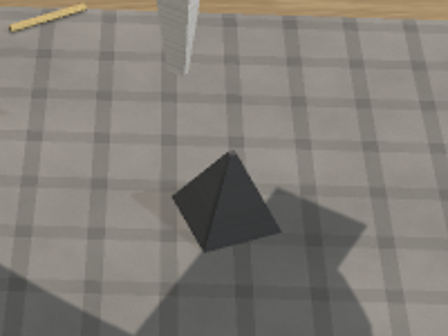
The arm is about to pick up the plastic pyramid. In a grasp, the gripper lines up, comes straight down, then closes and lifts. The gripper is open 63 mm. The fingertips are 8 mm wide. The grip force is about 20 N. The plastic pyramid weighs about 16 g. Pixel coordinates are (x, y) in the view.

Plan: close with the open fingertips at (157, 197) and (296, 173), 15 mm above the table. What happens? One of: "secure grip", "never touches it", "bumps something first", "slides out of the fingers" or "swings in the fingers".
secure grip
